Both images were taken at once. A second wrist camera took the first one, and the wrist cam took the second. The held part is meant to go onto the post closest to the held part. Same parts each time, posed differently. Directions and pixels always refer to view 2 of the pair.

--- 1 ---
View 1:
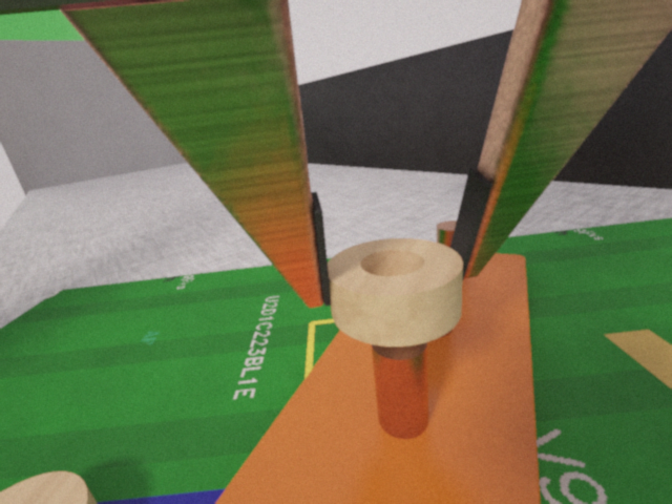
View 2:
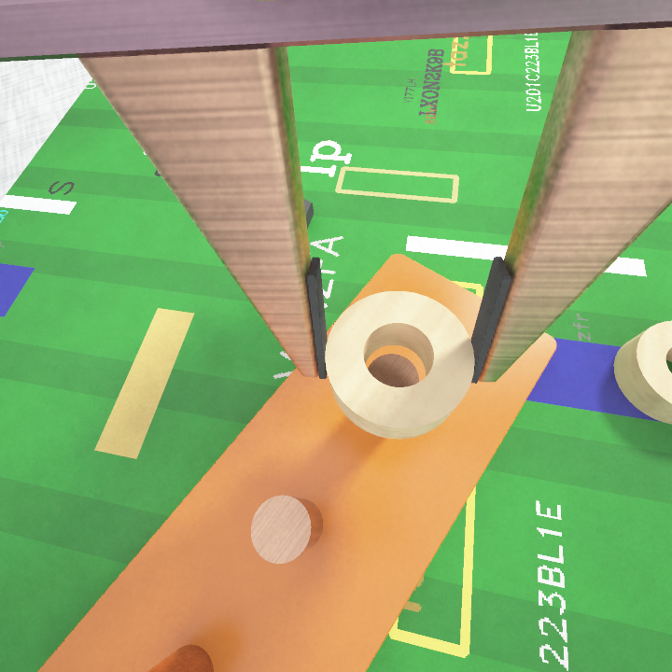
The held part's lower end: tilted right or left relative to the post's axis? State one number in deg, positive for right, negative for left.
0
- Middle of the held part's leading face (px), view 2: (394, 373)
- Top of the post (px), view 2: (392, 378)
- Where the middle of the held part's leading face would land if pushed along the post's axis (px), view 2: (392, 384)
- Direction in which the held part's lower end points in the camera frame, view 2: [0.07, 0.42, 0.90]
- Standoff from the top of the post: 10.0 mm

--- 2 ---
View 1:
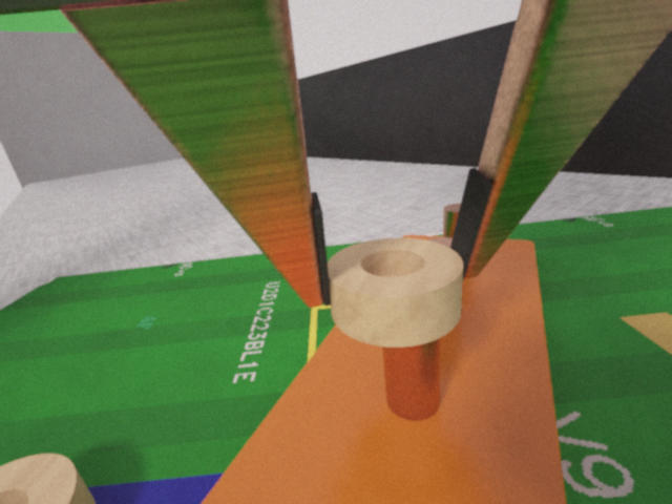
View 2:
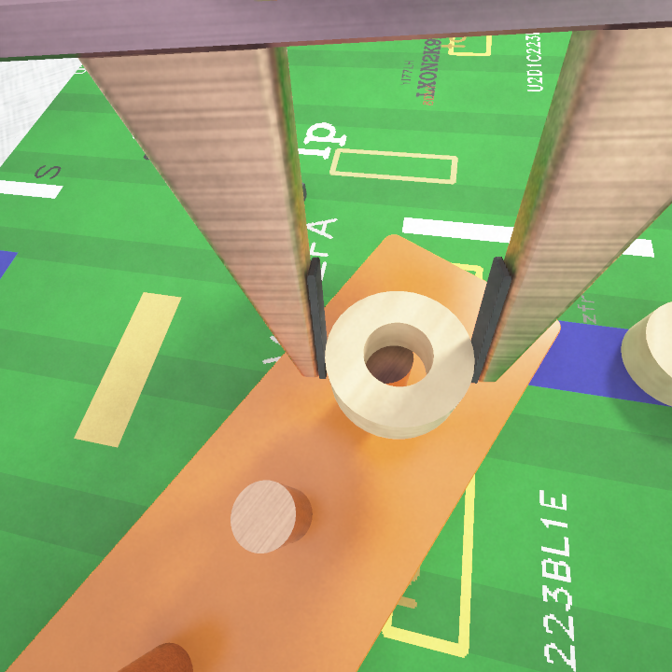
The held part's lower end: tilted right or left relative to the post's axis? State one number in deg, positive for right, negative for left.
0
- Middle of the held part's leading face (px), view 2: (394, 373)
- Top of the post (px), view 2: (385, 356)
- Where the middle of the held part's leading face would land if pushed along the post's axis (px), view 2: (394, 373)
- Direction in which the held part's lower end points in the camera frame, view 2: [0.08, 0.44, 0.90]
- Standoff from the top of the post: 0.3 mm

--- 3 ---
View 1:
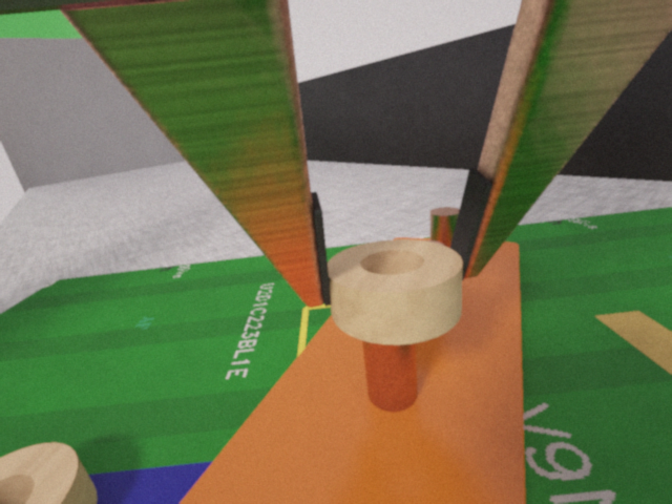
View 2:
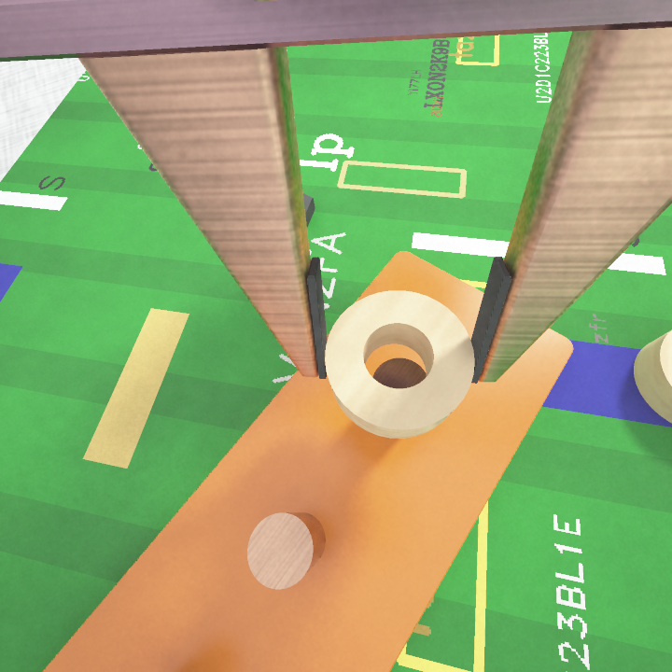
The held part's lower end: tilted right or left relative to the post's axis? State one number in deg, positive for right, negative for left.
0
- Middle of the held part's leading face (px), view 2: (394, 372)
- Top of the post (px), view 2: (400, 384)
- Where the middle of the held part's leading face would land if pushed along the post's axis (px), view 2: (394, 376)
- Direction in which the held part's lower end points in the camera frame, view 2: [0.09, 0.39, 0.92]
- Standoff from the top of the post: 3.1 mm

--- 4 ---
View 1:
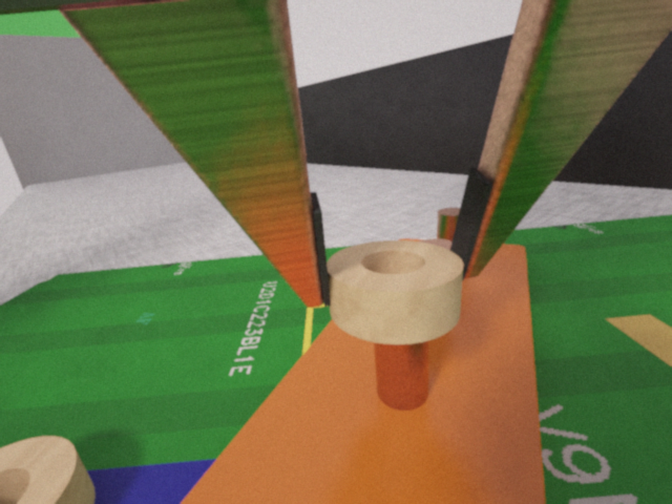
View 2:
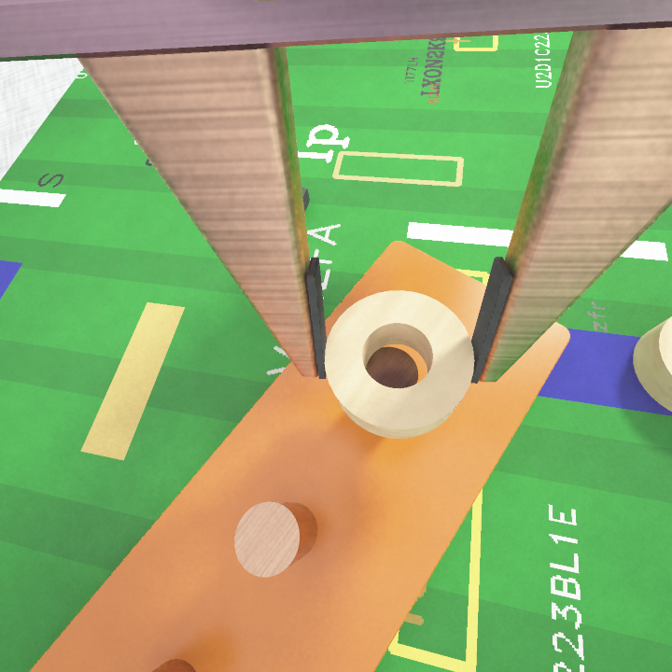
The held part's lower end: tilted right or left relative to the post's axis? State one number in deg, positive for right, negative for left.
+2
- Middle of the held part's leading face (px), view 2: (396, 372)
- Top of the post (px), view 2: (389, 373)
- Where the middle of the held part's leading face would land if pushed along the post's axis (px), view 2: (396, 373)
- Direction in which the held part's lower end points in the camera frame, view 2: [0.13, 0.40, 0.91]
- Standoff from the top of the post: 0.7 mm

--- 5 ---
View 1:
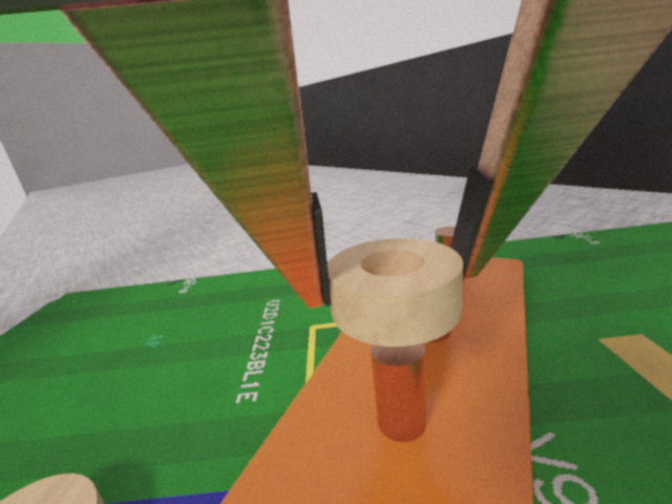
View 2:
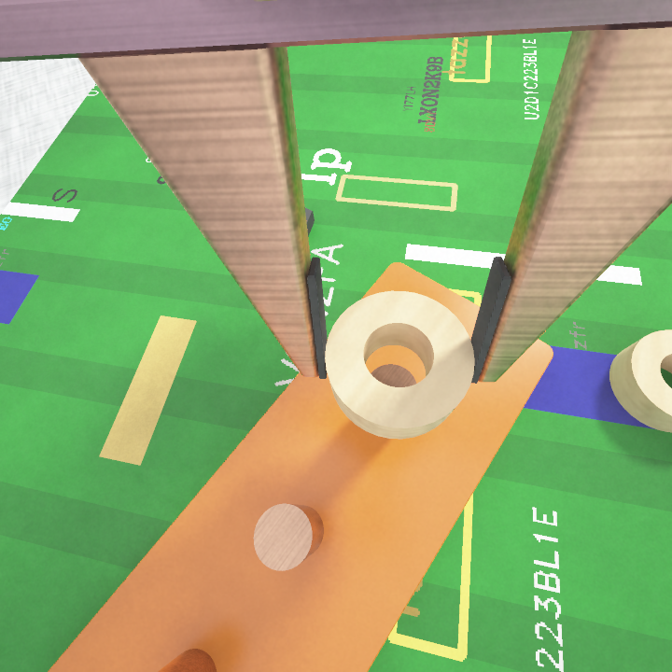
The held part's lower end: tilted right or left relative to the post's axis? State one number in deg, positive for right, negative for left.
0
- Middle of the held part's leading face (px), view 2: (394, 373)
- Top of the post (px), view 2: (391, 388)
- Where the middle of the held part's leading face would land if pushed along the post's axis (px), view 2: (391, 388)
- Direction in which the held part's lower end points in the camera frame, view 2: [0.07, 0.42, 0.90]
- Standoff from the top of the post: 13.6 mm

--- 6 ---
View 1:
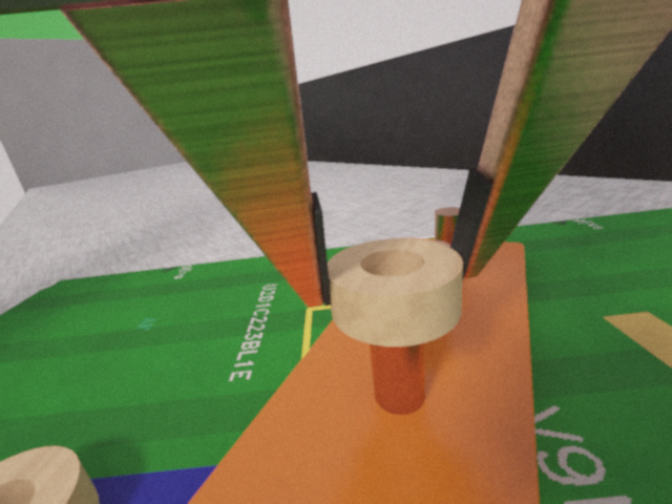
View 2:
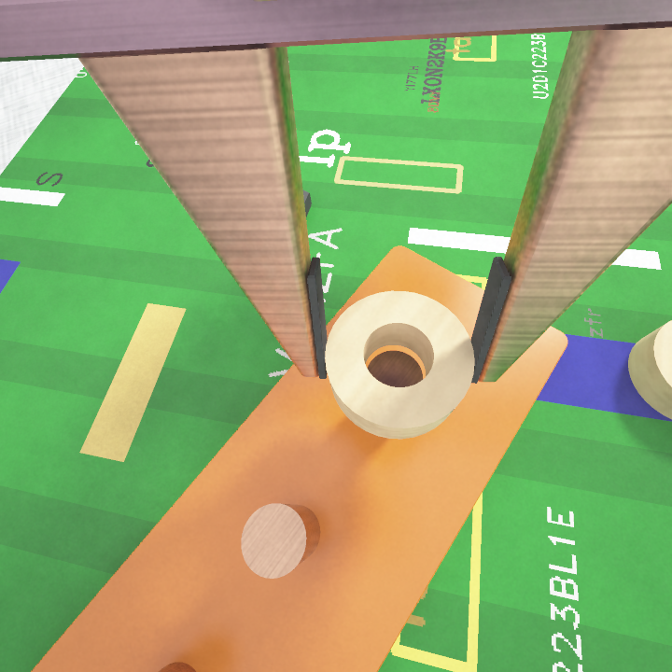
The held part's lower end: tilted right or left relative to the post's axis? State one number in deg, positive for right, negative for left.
0
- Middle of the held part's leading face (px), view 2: (394, 373)
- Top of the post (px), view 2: (394, 376)
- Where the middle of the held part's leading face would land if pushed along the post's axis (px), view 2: (393, 376)
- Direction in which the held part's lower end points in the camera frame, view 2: [0.07, 0.42, 0.90]
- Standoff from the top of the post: 2.6 mm
